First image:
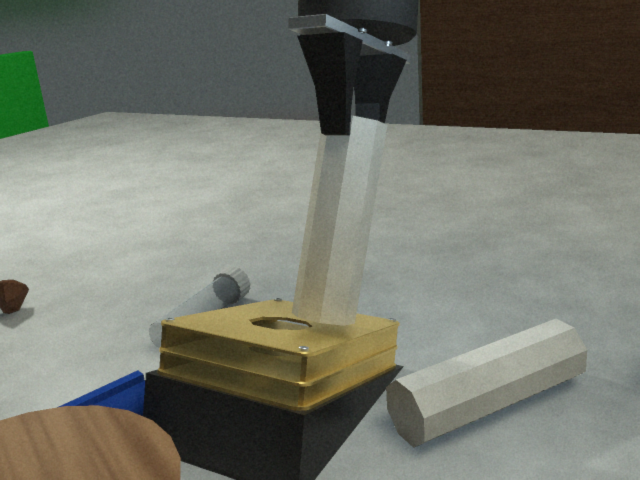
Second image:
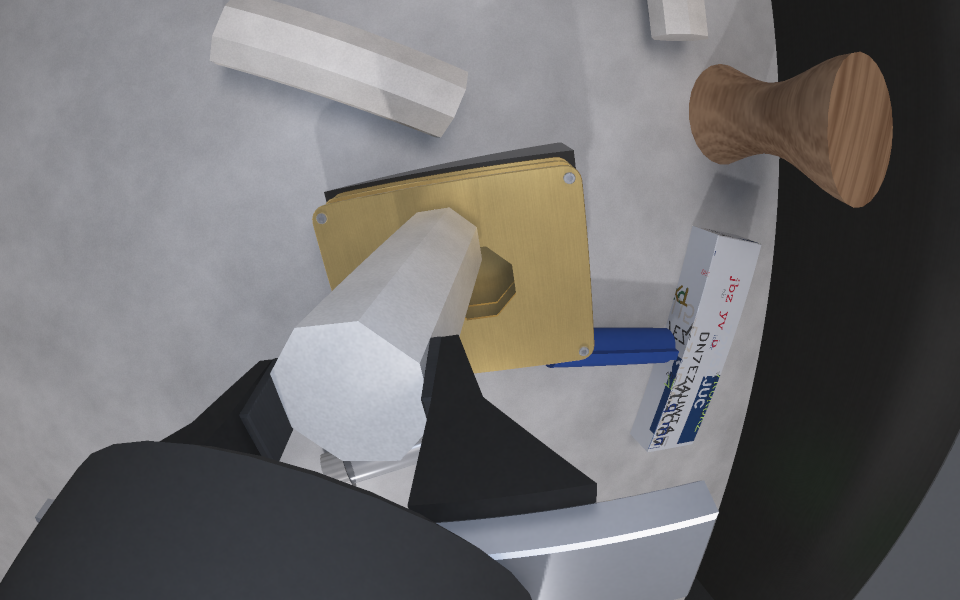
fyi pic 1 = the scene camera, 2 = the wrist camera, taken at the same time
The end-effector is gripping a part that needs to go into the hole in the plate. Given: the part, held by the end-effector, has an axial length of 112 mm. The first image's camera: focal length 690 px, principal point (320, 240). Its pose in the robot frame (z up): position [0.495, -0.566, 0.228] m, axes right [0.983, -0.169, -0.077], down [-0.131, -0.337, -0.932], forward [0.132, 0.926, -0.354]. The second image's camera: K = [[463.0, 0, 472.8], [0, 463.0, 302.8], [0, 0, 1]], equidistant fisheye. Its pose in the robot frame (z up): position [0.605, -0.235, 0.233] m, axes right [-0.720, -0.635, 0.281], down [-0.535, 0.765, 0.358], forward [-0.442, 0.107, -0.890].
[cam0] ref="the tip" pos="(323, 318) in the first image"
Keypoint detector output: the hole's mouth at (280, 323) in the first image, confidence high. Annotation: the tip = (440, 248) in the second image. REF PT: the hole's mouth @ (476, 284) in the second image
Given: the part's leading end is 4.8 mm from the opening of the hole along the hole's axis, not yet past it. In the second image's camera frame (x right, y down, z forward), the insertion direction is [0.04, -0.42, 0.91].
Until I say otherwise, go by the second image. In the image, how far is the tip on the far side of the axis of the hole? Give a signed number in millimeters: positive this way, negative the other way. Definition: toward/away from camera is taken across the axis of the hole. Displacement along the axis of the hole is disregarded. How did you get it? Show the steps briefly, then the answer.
The second image: tip at (440, 248), hole at (476, 284)
The first image: tip at (323, 318), hole at (280, 323)
Let g be the gap along the axis, d the offset away from the second image's camera, and s the offset to the right in the second image
s ≈ -18.1 mm
In the second image it looks -13.8 mm out along the axis: 0.39 g + 0.92 d + 0.11 s = -13.8
In the first image it looks 4.6 mm out along the axis: 0.98 g + 0.16 d - 0.12 s = 4.6
Solving: g = 4.9 mm, d = -14.9 mm
Answer: -14.9
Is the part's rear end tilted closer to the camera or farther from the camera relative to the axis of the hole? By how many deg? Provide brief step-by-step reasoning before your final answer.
If it were straight, the part would be seen about 19° from end-on
It's seen about 18° from end-on
Its rear end leans 19 - 18 = 1° closer to the camera, so its tip points farther from the camera
Answer: 1° closer
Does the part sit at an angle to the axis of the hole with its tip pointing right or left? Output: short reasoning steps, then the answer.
Tip at (440, 248)
50 mm back along its center line: (413, 290)
If it were straight, that would be at (423, 297)
The difference has a component of 11.0 px left
At about 3.12 px/mm, that's 11.0 / 3.12 = 3.5 mm
Its rear end leans asin(3.5 / 50) = 4° that way, so its tip points right
Answer: Right
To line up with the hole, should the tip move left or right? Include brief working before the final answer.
Tip at (440, 248), hole at (476, 284)
Gap along the axis ≈ 4.8 mm
Pushed straight in, it lands at (441, 245)
Its miss has a component of 41.7 px left
Scale that way ≈ 2.3 px/mm
Offset = 41.7 / 2.3 = 18.1 mm
Answer: Right
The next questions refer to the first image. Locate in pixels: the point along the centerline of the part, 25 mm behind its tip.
(330, 274)
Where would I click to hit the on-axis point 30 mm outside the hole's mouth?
(284, 270)
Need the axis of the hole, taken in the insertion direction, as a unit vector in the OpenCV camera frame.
[-0.08, 0.99, 0.07]
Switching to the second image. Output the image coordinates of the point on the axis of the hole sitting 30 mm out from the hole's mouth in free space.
(473, 314)
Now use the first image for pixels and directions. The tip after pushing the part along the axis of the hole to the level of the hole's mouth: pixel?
(322, 326)
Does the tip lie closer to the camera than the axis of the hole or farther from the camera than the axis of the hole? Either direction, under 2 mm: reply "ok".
ok
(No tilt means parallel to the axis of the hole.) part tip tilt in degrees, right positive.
-4
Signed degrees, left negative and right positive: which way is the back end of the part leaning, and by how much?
+4°
